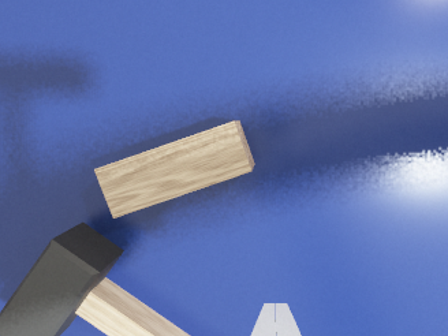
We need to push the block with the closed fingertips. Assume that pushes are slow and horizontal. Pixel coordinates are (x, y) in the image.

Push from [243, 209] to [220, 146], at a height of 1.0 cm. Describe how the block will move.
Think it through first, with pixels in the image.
In the image, it goes mostly up.
The center of mass is at [180, 166].
The push's line passes right of the center of mass.
Pushing up, right of the center of mass, turns it counterclockwise.
Answer: It slides, and turns counterclockwise by about 25° (seen from above).
